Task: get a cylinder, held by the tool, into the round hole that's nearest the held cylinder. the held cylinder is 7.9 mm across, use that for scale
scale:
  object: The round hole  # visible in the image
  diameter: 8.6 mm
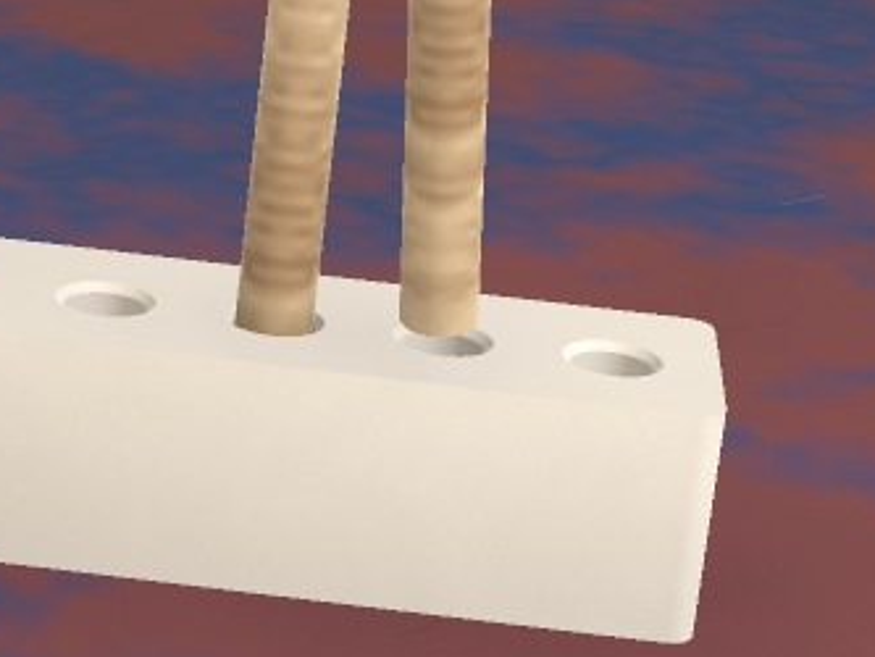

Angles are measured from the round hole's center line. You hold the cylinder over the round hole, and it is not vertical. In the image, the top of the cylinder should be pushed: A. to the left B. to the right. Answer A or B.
B
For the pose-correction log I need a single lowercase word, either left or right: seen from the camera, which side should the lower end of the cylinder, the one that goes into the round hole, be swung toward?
left
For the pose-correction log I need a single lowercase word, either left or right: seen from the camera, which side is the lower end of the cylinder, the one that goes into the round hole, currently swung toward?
right
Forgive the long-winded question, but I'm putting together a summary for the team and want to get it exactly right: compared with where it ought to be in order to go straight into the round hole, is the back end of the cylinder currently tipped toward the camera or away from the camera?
Toward
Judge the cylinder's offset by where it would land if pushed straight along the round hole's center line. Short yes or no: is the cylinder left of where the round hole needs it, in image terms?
Yes
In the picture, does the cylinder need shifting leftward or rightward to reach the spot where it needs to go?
It needs shifting rightward.
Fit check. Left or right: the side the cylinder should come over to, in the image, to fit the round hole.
Right
